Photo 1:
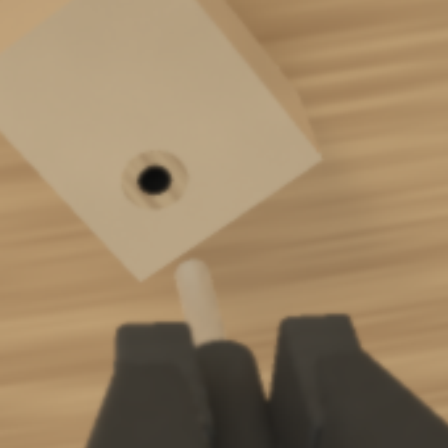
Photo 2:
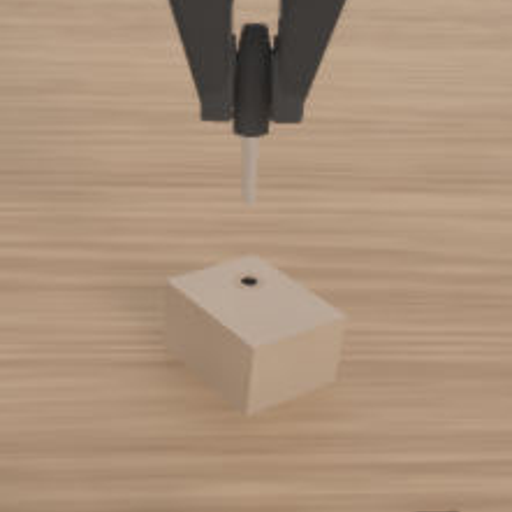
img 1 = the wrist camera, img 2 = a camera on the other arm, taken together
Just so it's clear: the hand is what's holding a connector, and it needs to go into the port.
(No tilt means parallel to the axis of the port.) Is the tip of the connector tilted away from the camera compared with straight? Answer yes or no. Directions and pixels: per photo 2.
no

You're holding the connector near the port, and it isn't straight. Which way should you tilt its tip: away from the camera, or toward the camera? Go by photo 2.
away

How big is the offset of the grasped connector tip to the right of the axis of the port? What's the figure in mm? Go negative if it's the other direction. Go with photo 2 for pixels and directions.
-3

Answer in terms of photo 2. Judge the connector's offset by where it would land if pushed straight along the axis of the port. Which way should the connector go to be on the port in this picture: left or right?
right

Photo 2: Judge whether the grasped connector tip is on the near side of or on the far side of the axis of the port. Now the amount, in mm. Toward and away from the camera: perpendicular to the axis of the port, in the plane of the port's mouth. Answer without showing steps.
1 mm to the near side

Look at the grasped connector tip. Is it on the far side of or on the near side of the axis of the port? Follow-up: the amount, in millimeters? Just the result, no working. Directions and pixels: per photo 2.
1 mm to the near side

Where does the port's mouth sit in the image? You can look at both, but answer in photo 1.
(154, 180)

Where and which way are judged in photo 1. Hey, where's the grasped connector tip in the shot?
(191, 270)

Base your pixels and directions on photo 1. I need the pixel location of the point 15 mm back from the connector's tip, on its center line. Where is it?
(211, 353)

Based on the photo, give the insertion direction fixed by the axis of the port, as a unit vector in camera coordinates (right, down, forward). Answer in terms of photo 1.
[0.02, -0.45, 0.89]

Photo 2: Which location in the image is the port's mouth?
(248, 281)

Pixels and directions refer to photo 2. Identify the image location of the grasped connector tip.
(247, 202)

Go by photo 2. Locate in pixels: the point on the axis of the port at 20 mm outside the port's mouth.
(256, 213)

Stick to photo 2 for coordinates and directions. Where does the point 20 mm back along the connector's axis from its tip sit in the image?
(251, 123)

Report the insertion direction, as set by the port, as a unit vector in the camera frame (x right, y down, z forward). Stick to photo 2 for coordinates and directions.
[-0.05, 0.82, 0.58]

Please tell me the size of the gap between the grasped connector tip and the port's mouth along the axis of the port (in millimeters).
23

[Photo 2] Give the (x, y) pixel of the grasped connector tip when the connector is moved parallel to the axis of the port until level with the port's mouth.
(239, 282)

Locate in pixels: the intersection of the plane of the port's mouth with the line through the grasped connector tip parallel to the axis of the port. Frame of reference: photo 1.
(174, 174)

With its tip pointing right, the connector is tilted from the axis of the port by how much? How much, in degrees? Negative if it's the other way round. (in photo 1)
-3
